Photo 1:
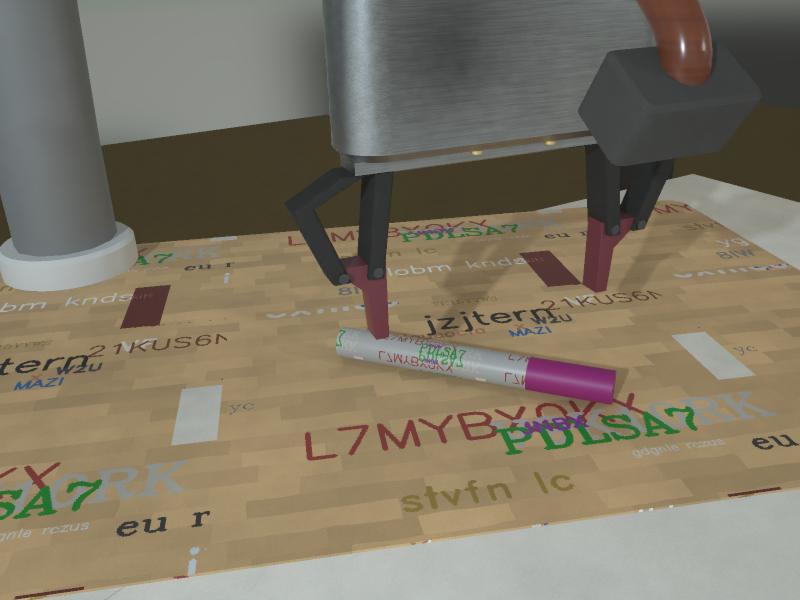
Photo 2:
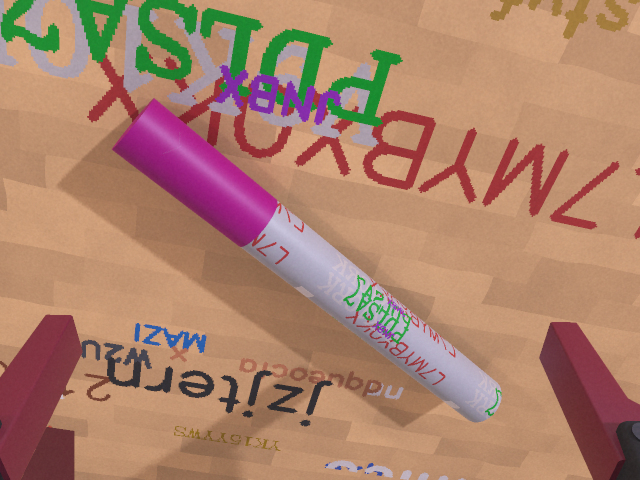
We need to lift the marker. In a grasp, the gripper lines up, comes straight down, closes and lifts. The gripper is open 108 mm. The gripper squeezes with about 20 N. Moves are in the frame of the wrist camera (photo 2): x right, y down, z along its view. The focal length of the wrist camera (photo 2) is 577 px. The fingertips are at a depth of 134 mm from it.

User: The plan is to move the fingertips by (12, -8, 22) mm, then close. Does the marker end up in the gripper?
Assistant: No.

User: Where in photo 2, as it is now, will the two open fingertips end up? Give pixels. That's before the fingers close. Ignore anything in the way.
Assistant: (156, 290) and (556, 296)

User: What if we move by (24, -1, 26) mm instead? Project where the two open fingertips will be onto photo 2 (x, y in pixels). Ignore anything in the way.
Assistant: (203, 314) and (591, 320)

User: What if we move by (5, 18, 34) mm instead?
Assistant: (144, 378) and (515, 383)
